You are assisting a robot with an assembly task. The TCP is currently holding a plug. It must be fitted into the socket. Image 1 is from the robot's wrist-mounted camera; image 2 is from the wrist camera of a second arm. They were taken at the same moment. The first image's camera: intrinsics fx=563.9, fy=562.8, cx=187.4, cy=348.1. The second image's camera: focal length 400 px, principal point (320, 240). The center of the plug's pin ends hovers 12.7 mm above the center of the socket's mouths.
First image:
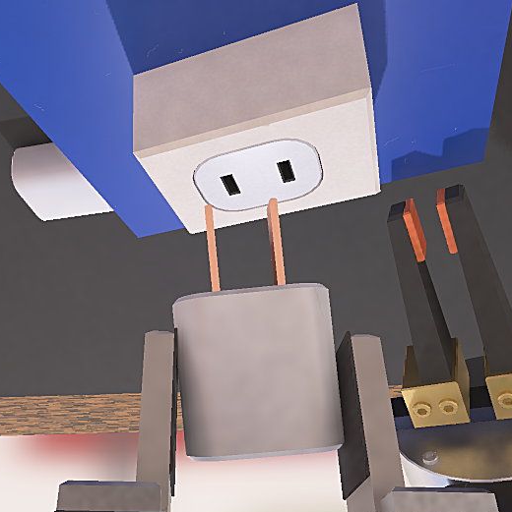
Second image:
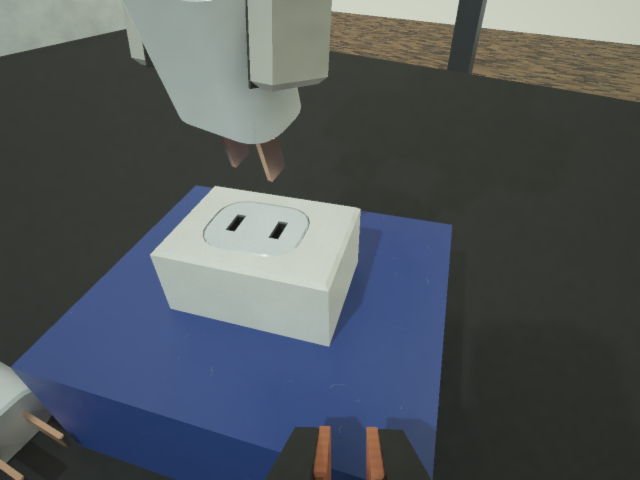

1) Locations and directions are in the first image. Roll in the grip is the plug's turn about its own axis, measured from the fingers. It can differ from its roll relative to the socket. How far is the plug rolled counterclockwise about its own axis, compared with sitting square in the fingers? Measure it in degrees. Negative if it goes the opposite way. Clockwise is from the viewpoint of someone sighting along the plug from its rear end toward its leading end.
3
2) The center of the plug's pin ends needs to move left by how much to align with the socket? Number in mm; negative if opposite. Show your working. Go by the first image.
Leading end at (239, 205), socket at (258, 178)
Gap along the axis ≈ 12.7 mm
Pushed straight in, it lands at (236, 153)
Its miss has a component of 19.8 px left
Scale that way ≈ 4.67 px/mm
Offset = 19.8 / 4.67 = 4.2 mm
Answer: -4.2
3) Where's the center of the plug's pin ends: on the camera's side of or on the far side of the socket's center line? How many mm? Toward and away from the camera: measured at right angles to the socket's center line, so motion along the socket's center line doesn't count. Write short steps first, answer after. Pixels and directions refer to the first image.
The first image: leading end at (239, 205), socket at (258, 178)
The second image: leading end at (258, 167), socket at (257, 226)
Let g be the gap along the axis, d the offset away from the first image's camera, and s the offset to the right in the first image
s ≈ -4.2 mm
In the first image it looks 4.8 mm out along the axis: 0.81 g + 0.59 d + 0.01 s = 4.8
In the second image it looks 16.0 mm out along the axis: 0.8 g - 0.45 d - 0.39 s = 16.0
Solving: g = 12.7 mm, d = -9.3 mm
Answer: camera's side, 9.3 mm
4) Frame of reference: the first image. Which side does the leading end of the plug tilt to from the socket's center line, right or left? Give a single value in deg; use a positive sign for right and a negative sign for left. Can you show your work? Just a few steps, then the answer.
Leading end at (239, 205)
30 mm back along its center line: (254, 353)
If it were straight, that would be at (248, 345)
The difference has a component of 4.4 px right
At about 5.28 px/mm, that's 4.4 / 5.28 = 0.8 mm
Its rear end leans asin(0.8 / 30) = 2° that way, so its leading end points left
Answer: -2
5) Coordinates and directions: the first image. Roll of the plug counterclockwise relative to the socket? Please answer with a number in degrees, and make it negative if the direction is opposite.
-17
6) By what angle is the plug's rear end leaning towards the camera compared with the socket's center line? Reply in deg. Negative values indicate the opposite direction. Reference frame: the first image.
-16
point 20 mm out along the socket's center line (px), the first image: (264, 258)
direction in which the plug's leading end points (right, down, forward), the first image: [-0.09, -0.99, 0.07]
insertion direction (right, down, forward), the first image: [-0.02, -0.94, 0.34]
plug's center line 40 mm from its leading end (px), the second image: (206, 18)
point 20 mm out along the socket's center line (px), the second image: (247, 161)
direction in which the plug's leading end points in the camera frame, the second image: [0.13, 0.58, 0.80]
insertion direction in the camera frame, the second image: [0.02, 0.78, 0.63]
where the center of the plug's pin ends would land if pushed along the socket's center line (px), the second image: (263, 205)
